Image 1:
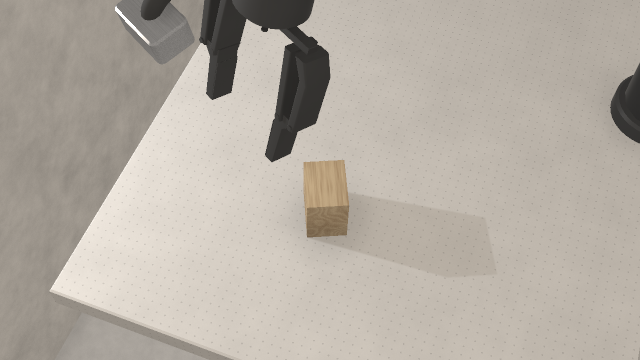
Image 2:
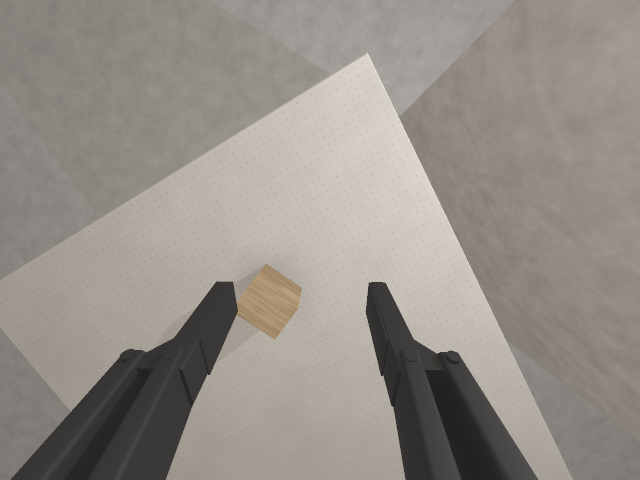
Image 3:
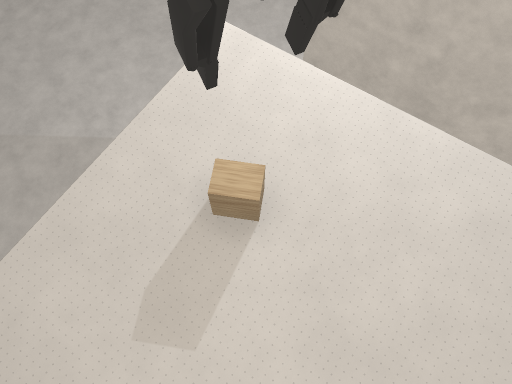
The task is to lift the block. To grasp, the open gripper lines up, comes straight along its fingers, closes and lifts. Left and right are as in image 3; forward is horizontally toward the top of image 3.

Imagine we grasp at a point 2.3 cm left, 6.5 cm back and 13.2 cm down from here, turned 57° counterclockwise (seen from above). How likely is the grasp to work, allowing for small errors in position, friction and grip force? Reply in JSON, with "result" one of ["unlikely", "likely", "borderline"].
{"result": "likely"}
